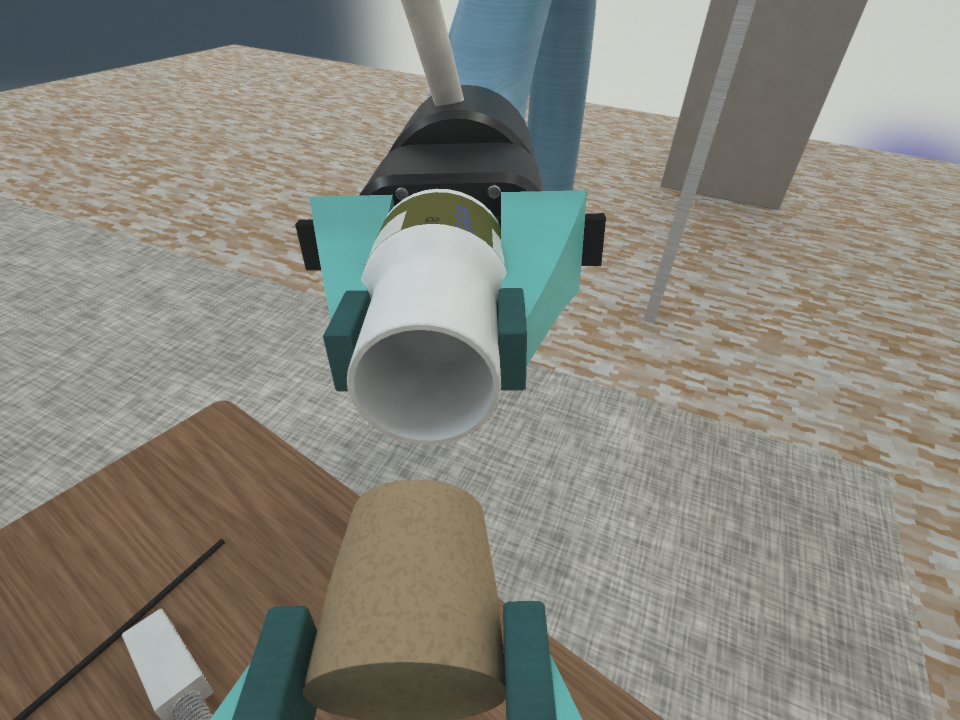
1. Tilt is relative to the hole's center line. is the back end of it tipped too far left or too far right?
right

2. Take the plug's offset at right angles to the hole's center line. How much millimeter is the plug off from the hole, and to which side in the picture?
2.2 mm to the right

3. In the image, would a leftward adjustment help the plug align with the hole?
Yes

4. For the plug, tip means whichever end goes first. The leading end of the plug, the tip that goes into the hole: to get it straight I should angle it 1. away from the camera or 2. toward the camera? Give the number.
1

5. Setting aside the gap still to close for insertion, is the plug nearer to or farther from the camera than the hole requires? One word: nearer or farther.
farther

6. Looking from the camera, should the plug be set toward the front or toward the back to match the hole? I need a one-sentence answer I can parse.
It should be set toward the front.
